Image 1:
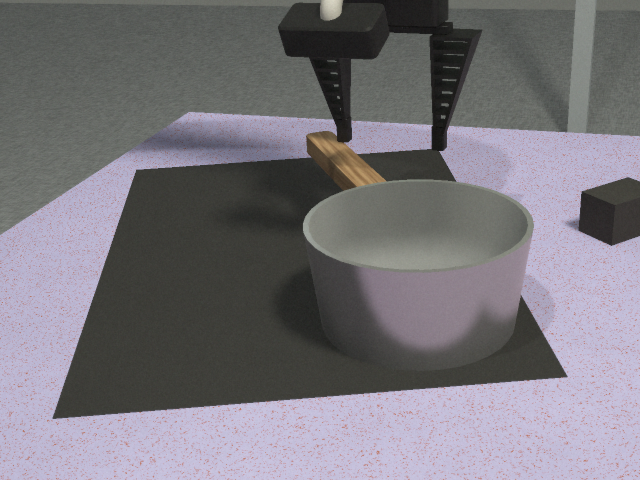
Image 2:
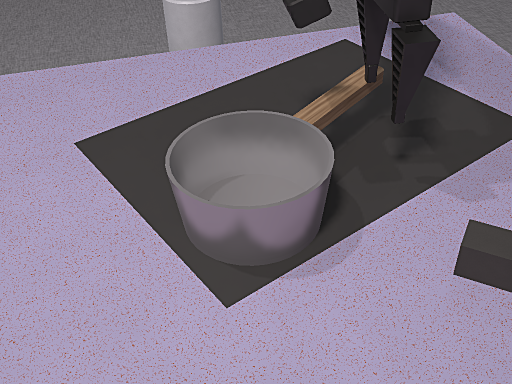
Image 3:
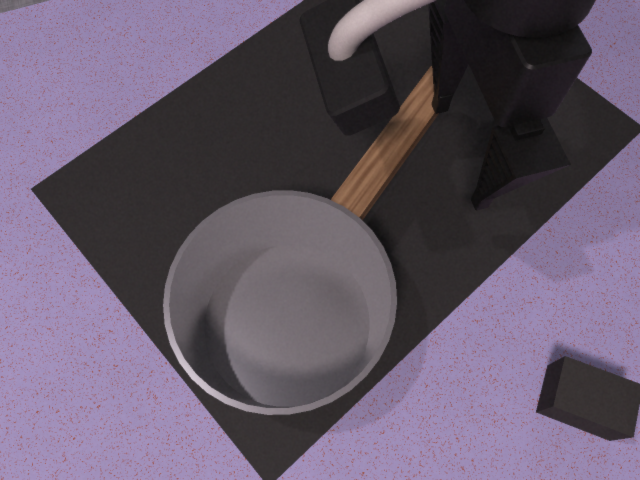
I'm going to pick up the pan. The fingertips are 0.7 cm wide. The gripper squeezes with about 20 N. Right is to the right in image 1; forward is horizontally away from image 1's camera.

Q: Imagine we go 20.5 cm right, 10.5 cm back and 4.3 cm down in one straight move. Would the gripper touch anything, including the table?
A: No
